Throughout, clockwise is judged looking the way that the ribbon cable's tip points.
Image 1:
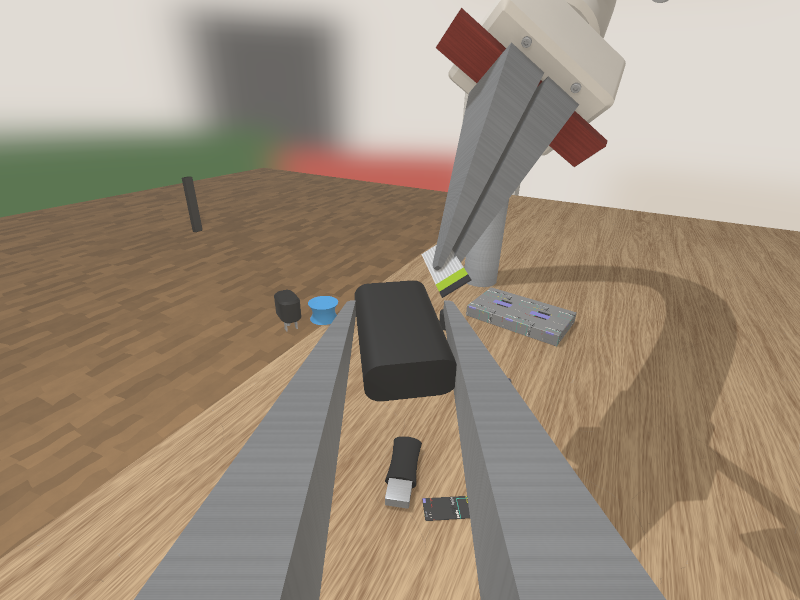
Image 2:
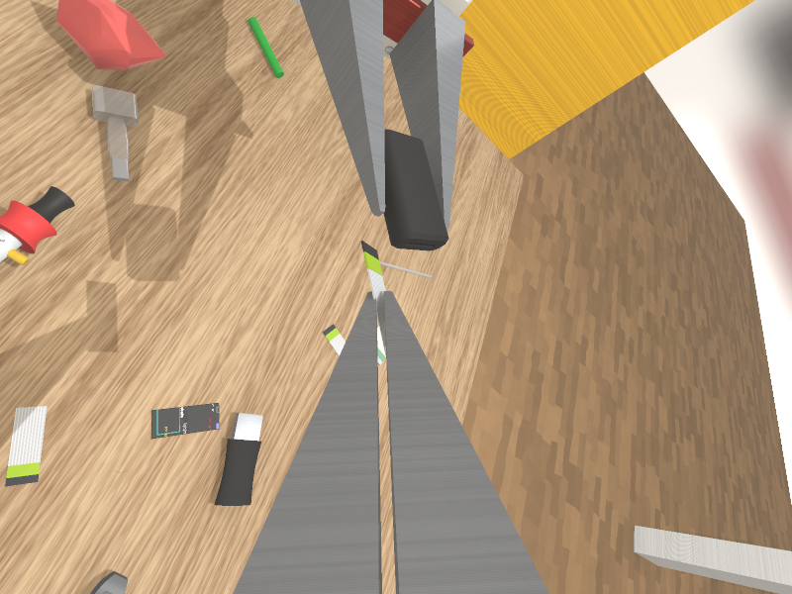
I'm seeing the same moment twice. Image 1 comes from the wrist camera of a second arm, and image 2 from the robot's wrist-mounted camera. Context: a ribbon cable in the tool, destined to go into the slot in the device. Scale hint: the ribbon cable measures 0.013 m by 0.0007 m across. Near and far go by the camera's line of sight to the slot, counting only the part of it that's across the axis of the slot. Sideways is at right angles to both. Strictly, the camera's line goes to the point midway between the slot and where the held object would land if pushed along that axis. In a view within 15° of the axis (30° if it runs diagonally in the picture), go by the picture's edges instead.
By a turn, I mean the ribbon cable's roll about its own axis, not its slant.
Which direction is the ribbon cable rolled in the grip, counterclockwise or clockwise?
Counterclockwise
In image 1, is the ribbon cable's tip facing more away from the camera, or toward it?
Toward
